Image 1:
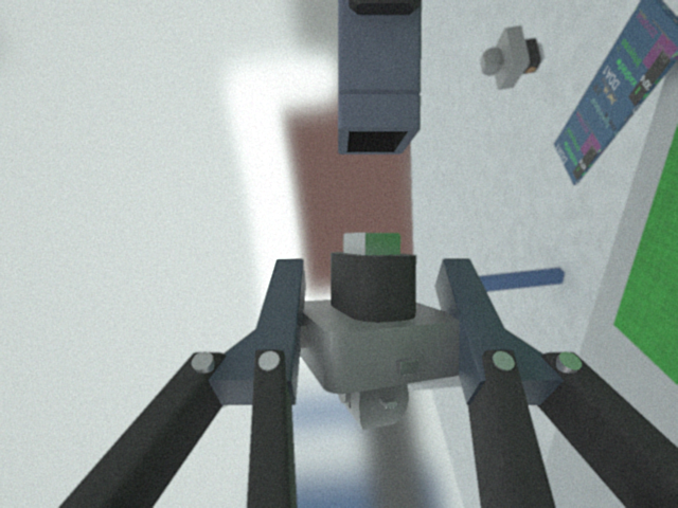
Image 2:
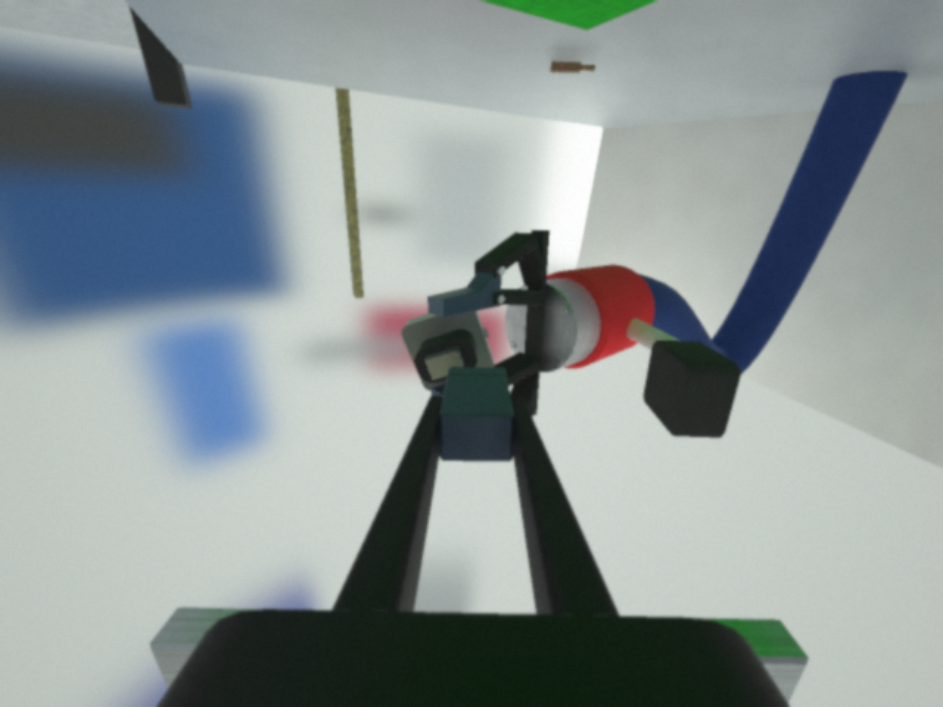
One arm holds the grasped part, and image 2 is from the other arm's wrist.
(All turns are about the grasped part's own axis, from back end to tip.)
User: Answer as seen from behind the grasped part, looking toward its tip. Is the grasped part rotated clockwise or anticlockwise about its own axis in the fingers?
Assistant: Clockwise
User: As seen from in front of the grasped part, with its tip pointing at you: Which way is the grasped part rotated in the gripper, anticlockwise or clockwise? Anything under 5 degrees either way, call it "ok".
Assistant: Anticlockwise
